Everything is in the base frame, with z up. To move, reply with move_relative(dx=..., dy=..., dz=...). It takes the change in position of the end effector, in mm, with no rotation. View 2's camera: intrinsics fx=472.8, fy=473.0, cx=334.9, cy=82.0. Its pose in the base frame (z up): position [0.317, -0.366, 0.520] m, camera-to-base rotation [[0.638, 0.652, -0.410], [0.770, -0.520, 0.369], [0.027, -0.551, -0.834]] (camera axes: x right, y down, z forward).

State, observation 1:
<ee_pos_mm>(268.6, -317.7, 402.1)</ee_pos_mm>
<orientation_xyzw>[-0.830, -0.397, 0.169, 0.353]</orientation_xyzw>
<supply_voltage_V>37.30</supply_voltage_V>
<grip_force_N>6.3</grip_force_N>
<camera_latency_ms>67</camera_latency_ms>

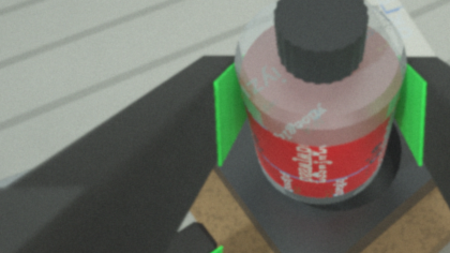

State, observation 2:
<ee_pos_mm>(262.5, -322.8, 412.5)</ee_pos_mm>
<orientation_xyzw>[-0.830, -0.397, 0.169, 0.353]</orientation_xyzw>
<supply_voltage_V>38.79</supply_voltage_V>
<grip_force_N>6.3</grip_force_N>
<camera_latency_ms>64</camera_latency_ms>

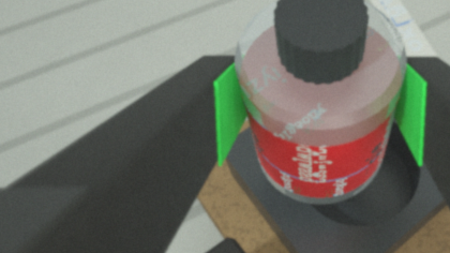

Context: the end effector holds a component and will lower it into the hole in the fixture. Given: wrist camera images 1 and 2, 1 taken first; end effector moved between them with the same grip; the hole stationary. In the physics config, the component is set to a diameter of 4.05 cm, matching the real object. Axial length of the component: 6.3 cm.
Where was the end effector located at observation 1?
(268.6, -317.7, 402.1)
